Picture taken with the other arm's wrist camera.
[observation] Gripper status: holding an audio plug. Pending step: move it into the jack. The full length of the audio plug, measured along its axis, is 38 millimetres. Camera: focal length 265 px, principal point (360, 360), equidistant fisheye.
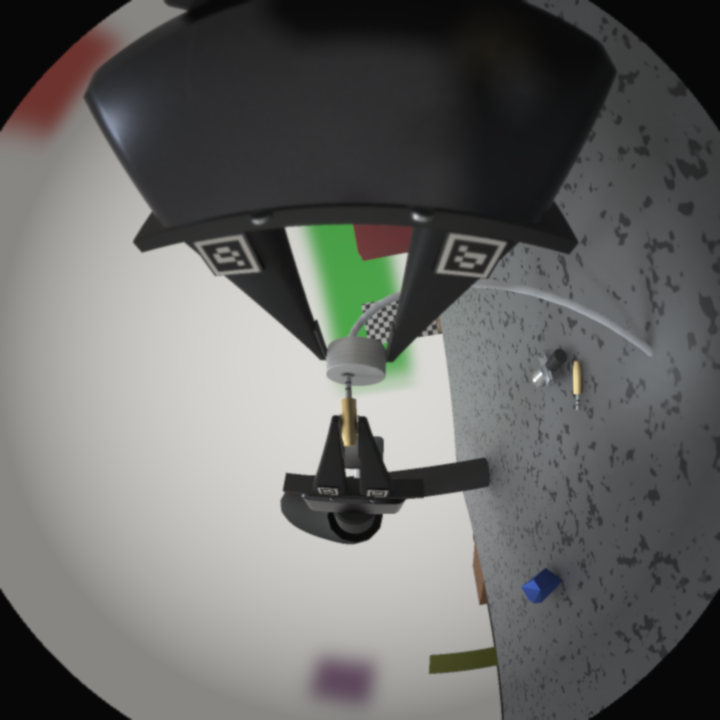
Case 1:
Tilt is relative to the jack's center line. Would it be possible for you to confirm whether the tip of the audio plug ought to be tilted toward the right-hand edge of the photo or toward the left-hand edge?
It ought to be tilted toward the right-hand edge.
